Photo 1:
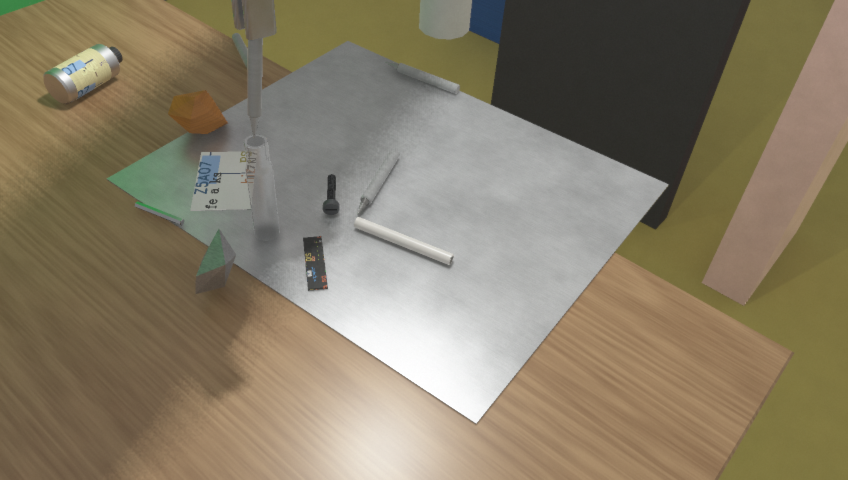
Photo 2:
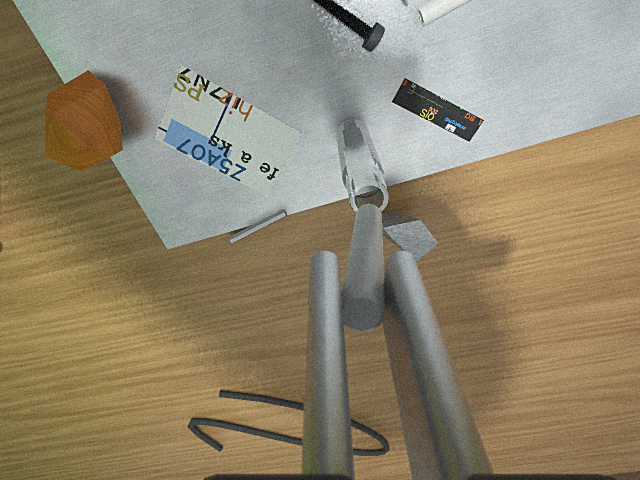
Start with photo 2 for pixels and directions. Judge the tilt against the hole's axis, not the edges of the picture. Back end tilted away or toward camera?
toward
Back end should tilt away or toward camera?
away
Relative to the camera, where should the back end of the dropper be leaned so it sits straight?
Away from the camera
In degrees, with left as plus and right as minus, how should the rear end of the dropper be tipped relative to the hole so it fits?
-5°
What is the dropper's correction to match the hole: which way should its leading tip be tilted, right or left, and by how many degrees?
Left, 5 degrees
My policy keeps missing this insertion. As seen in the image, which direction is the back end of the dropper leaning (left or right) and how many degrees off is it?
Left, 5 degrees
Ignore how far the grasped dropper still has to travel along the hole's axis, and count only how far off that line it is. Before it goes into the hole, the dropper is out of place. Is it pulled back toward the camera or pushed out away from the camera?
Pushed out
